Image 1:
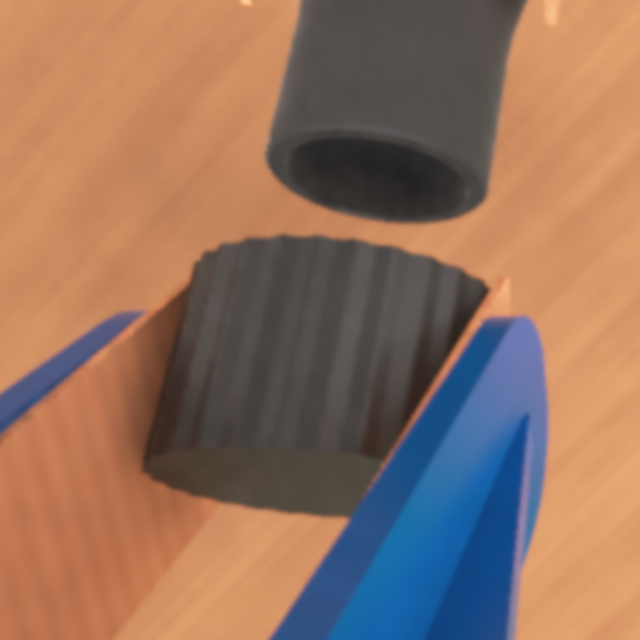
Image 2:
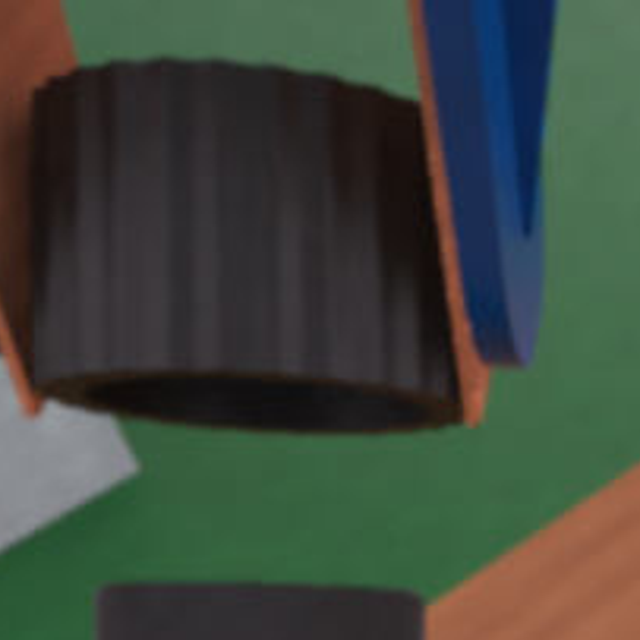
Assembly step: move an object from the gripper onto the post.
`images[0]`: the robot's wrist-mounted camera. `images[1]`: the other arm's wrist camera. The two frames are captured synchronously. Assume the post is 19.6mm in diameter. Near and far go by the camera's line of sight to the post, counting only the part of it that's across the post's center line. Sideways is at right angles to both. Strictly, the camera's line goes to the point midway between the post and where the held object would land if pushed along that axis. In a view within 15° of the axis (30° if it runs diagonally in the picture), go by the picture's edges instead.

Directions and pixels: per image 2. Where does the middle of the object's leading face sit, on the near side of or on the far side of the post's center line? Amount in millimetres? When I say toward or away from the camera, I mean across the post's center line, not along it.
0.0 mm

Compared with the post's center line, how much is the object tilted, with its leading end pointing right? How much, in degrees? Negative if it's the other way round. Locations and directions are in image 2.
0

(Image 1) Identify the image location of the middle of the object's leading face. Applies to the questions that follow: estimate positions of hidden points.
(355, 296)

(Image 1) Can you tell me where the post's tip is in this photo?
(378, 180)

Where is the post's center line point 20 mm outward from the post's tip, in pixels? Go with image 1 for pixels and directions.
(337, 389)

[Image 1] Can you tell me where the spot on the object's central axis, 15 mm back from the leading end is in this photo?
(322, 465)

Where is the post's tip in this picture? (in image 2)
(264, 589)

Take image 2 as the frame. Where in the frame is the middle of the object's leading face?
(263, 405)

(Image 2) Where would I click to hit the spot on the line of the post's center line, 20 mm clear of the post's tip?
(262, 268)

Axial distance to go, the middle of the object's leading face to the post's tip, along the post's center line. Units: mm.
11.5 mm

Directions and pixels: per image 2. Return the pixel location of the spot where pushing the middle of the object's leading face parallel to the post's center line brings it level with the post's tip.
(264, 589)

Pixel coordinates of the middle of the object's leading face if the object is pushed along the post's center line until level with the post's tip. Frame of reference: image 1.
(378, 180)

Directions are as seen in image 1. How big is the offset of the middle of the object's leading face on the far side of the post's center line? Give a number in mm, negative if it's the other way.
0.0

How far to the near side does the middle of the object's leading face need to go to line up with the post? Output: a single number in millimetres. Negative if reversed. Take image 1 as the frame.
0.0
